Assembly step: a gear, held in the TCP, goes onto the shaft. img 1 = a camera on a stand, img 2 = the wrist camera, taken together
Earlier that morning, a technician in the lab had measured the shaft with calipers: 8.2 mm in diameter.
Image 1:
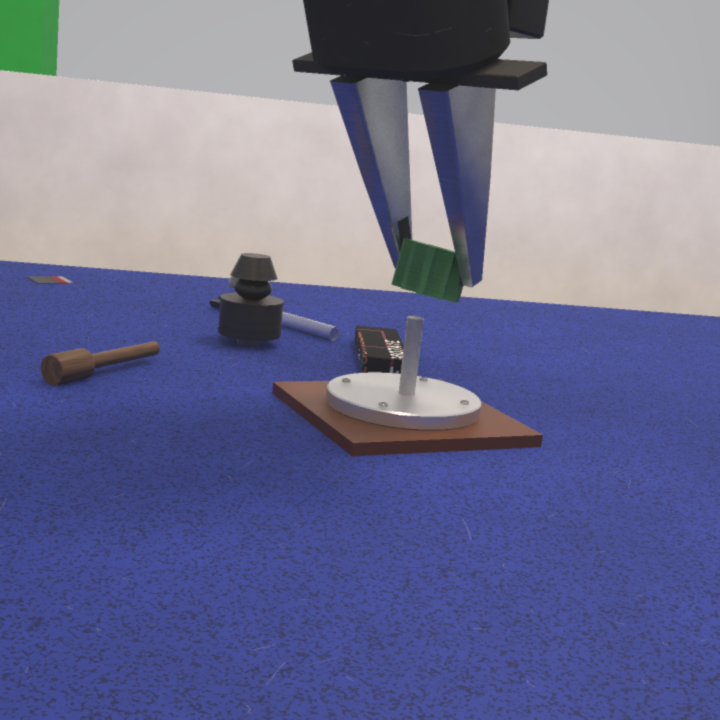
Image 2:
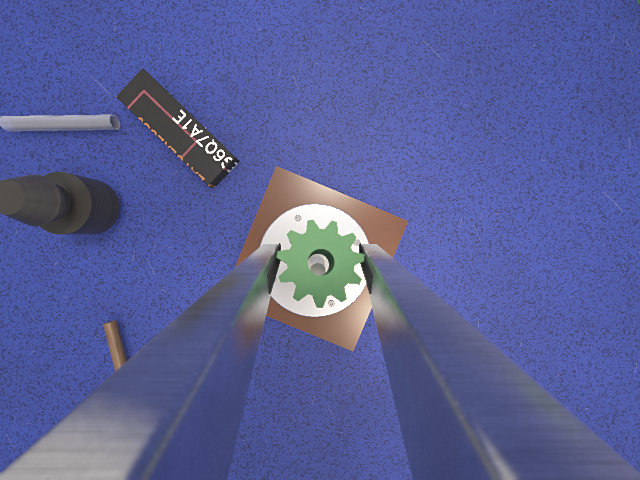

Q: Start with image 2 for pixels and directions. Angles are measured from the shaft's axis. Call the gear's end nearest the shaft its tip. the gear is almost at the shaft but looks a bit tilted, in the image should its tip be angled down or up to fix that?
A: its tip should be angled up.
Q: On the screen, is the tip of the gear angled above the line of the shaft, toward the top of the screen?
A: No
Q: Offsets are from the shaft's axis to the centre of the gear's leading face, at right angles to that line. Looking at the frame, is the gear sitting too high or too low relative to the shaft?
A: Too high
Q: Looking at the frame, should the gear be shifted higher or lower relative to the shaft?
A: Lower
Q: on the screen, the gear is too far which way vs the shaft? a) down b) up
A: b
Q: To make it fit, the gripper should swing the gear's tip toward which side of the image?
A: Right
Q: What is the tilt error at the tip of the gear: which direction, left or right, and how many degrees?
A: Left, 4°
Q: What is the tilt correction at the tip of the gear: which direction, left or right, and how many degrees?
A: Right, 4°
